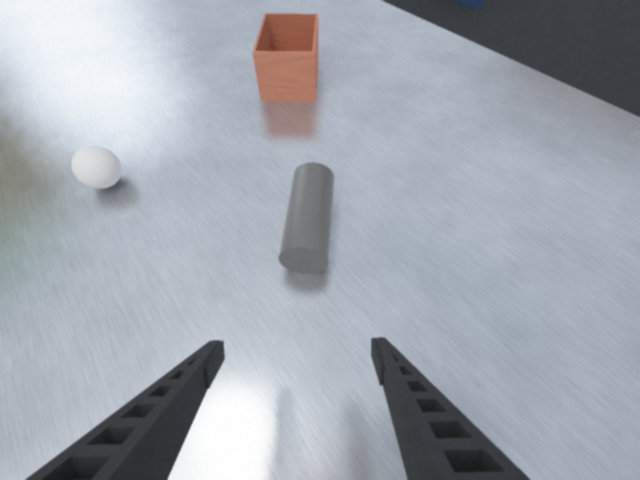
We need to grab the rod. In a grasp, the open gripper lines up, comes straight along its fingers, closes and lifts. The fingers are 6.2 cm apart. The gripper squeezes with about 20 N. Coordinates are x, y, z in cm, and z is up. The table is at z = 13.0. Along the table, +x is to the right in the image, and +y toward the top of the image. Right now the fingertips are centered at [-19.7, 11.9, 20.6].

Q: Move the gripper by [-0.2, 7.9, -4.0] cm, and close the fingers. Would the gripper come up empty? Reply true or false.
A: true

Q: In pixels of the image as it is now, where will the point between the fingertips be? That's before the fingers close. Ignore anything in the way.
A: [303, 246]
